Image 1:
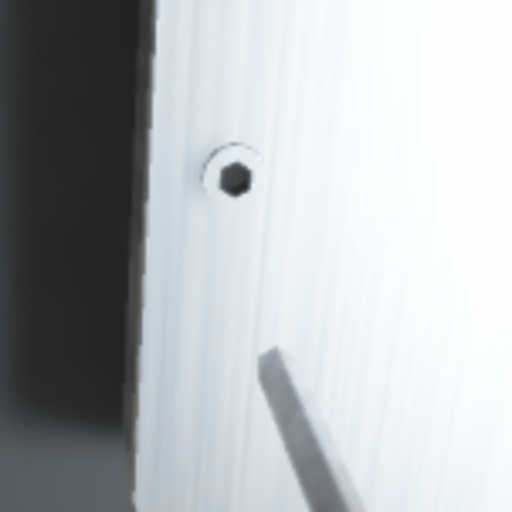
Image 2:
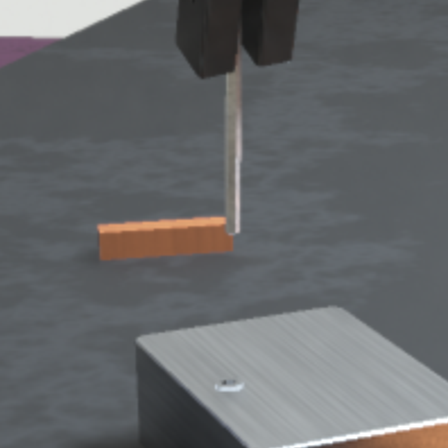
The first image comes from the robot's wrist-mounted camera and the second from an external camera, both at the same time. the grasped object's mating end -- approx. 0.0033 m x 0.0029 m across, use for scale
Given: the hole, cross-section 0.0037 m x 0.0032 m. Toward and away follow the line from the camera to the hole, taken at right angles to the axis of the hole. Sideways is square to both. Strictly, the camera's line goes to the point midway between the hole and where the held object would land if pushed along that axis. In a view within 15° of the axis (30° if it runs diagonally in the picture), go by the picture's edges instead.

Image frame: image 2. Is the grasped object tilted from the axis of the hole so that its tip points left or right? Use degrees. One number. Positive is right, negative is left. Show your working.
Tip at (232, 232)
30 mm back along its center line: (233, 97)
If it were straight, that would be at (227, 97)
The difference has a component of 6.3 px right
At about 4.61 px/mm, that's 6.3 / 4.61 = 1.4 mm
Its back end leans asin(1.4 / 30) = 3° that way, so its tip points left
Answer: -3
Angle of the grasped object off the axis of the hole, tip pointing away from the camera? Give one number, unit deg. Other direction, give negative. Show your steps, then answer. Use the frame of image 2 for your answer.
If it were straight, the grasped object would be seen about 74° from end-on
It's seen about 74° from end-on
Its back end leans 74 - 74 = 0°
Answer: 0
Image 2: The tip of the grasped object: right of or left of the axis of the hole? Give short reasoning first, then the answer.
Tip at (232, 232), hole at (228, 382)
Gap along the axis ≈ 35.7 mm
Pushed straight in, it lands at (238, 390)
Its miss has a component of 9.1 px right
Scale that way ≈ 4.51 px/mm
Offset = 9.1 / 4.51 = 2.0 mm
Answer: Right
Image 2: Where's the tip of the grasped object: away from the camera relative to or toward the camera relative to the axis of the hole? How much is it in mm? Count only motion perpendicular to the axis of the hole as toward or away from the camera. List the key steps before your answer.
Image 2: tip at (232, 232), hole at (228, 382)
Image 1: tip at (275, 364), hole at (235, 179)
Let g be the gap along the axis, d the offset away from image 2's camera, and s the offset to the right in image 2
s ≈ 2.0 mm
In image 2 it looks 31.8 mm out along the axis: 0.94 g + 0.33 d = 31.8
In image 1 it looks -3.0 mm across the axis (right is positive): 0.75 d + 0.66 s = -3.0
Solving: g = 35.9 mm, d = -5.8 mm
Answer: 5.8 mm toward
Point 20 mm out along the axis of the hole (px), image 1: (259, 233)
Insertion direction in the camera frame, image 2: [0.04, 0.99, 0.10]
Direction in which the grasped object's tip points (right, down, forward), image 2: [-0.01, 0.99, 0.12]
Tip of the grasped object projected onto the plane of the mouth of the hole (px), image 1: (230, 241)
